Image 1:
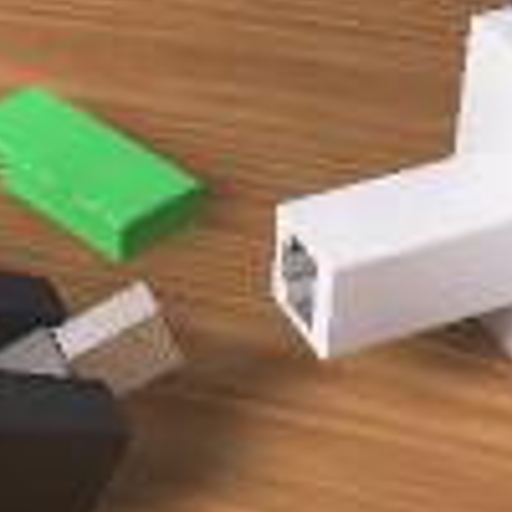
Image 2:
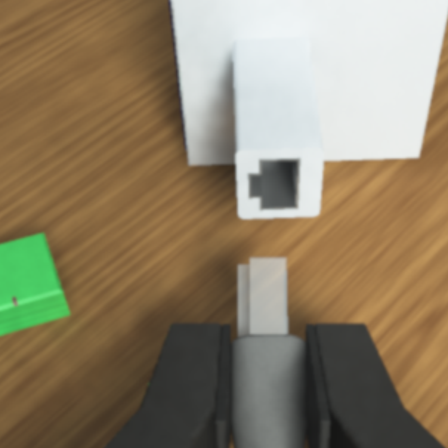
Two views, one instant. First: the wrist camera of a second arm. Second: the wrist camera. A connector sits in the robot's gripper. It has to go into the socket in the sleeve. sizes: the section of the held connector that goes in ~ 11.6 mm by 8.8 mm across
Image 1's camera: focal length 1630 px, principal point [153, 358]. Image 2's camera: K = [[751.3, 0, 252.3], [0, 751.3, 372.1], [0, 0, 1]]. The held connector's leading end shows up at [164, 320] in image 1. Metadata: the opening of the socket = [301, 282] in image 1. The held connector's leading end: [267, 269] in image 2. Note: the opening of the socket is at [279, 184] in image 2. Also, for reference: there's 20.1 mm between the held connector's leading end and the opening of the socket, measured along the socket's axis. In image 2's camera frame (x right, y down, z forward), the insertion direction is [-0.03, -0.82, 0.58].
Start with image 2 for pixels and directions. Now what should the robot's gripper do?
Tilt the connector's rear end 3° to the right and 20° nearer to the camera, pivoting on its tip. Shift the connector 3.4 mm to the right and 2.7 mm nearer to the camera. Then guide it straight in.
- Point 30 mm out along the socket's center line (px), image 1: [108, 336]
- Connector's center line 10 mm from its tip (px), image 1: [103, 354]
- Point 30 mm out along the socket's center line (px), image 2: [288, 298]
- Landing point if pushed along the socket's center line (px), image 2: [263, 196]
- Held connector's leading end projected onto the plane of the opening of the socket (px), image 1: [290, 285]
